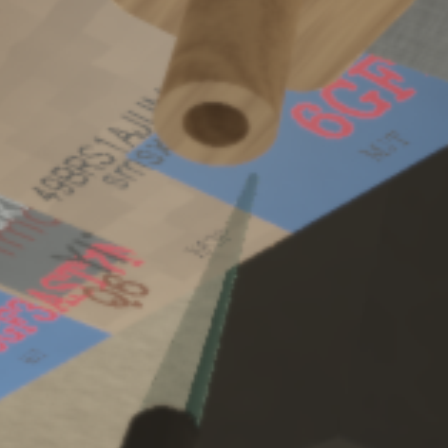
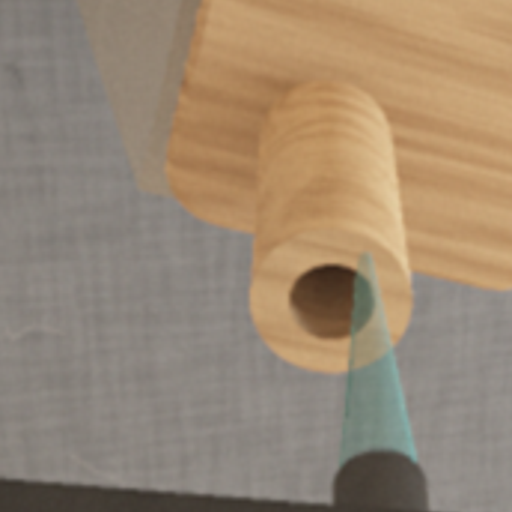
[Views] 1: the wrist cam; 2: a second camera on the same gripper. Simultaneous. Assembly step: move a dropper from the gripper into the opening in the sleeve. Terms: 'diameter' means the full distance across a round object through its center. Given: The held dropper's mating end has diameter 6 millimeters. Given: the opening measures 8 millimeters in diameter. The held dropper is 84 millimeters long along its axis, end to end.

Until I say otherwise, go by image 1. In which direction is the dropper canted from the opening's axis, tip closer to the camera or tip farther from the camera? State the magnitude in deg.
farther, 1°
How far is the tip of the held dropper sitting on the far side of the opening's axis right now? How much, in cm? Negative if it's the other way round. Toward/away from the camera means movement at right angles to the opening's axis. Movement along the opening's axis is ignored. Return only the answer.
0.37
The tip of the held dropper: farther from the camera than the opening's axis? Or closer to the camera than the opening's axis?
farther
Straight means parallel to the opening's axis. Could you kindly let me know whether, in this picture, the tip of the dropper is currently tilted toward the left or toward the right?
The tip is tilted toward the right.
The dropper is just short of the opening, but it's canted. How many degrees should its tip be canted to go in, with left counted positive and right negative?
+6°
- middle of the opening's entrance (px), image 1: [215, 125]
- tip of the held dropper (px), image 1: [254, 176]
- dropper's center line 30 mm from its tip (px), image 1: [172, 409]
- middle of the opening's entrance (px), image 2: [331, 302]
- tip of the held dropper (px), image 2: [364, 257]
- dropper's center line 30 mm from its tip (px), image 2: [378, 468]
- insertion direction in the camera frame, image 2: [-0.17, -0.48, 0.86]
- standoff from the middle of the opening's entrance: 0.36 cm
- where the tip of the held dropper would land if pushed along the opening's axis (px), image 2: [363, 241]
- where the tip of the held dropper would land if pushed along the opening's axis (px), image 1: [259, 152]
